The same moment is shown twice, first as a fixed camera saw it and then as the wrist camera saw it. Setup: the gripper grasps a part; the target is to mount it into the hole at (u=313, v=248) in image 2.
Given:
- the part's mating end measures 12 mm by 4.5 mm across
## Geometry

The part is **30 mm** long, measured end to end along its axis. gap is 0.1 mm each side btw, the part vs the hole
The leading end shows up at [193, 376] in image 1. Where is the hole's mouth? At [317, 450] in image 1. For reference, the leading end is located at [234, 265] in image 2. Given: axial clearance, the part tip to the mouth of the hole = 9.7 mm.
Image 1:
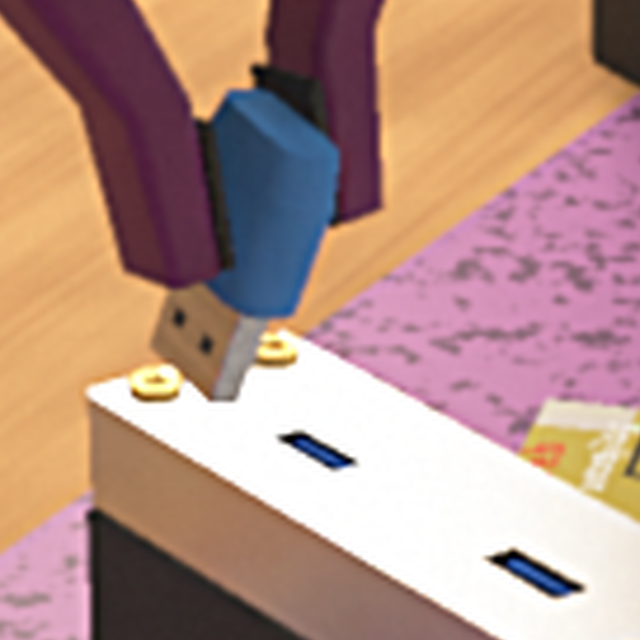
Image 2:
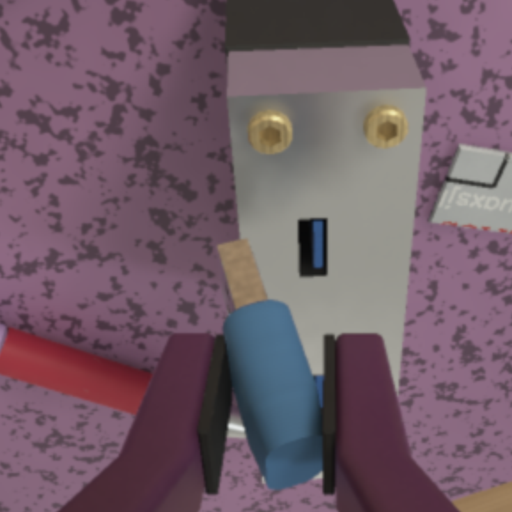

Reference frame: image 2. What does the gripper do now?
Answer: Tilt the part's tail end 13° left and 14° closer to the camera, pivoting on its leading end. Move the part 12.0 mm right and 6.0 mm farther from the camera. Then guide it straight in.
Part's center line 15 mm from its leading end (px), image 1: [236, 253]
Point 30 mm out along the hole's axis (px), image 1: [317, 185]
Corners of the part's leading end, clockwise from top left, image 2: [215, 243], [248, 236], [250, 285], [221, 292]
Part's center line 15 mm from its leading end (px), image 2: [262, 355]
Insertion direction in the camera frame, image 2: [-0.10, -0.61, 0.79]
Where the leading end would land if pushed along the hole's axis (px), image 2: [234, 223]
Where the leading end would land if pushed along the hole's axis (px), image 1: [194, 459]
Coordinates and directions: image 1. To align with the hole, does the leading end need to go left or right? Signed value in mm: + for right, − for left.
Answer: 13.2
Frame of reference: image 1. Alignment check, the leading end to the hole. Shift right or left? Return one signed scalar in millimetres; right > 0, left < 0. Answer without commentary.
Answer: 13.2
